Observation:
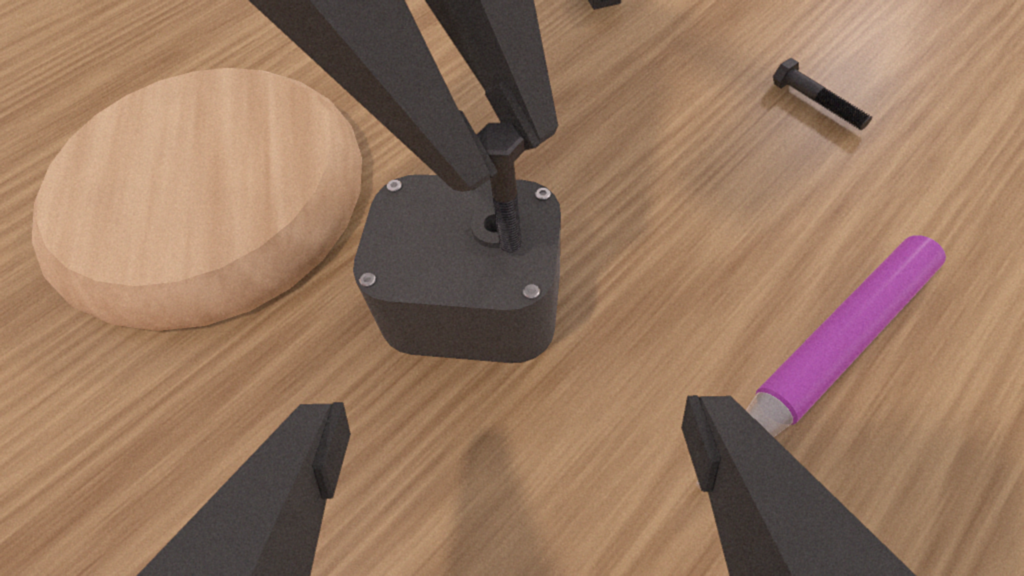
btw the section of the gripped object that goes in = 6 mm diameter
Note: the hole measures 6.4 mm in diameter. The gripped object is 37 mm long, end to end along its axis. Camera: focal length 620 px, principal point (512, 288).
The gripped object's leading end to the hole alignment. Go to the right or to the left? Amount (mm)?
3.4 mm left
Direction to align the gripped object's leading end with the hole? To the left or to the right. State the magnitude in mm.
3.4 mm left
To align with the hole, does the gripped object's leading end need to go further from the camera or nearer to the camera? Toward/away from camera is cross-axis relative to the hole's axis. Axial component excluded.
further
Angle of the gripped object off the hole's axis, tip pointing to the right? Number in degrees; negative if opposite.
+1
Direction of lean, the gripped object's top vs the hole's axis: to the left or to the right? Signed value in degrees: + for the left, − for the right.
+1
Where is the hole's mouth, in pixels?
(495, 223)
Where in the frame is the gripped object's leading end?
(510, 243)
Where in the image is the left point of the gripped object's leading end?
(499, 245)
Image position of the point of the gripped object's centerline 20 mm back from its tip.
(504, 192)
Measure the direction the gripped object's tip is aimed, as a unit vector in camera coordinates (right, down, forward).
[0.07, 0.54, 0.84]
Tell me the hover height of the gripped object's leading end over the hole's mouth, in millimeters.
1.1
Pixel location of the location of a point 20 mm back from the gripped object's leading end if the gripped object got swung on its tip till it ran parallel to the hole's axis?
(505, 193)
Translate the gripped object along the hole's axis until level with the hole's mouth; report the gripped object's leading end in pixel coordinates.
(510, 246)
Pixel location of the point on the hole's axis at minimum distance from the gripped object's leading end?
(494, 220)
